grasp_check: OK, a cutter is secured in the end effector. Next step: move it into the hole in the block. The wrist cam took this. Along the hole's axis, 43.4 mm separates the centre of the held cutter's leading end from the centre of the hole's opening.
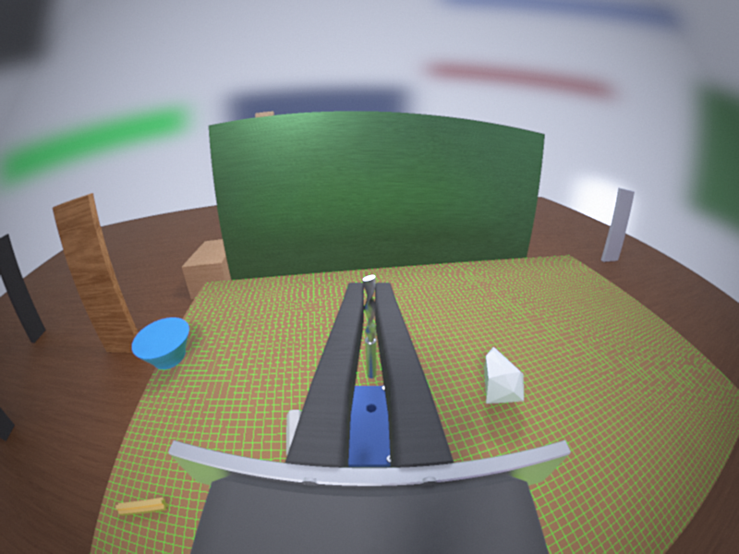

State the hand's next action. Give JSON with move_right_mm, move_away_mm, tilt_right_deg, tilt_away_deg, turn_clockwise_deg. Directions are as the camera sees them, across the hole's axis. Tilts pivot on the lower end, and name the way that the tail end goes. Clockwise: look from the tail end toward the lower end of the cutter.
{"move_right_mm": 0.0, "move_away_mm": -0.7, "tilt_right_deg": 1, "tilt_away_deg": 6, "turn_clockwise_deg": 0}
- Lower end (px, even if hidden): (371,375)
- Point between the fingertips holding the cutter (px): (369,296)
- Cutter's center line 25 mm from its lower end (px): (370,354)
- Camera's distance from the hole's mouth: 26.5 cm
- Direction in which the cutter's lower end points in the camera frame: [0.02, 0.84, 0.55]
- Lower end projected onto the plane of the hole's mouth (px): (371,407)
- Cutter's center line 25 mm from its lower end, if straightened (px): (371,352)
